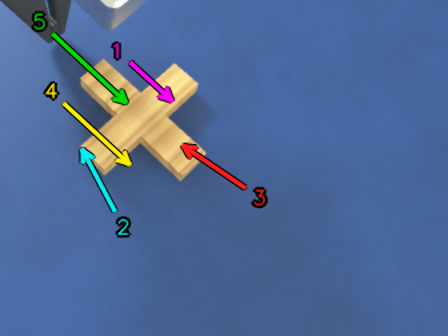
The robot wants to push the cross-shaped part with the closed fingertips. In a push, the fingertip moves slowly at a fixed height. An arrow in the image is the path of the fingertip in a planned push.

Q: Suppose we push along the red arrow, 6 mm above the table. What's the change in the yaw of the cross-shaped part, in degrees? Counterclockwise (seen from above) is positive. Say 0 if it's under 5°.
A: 0
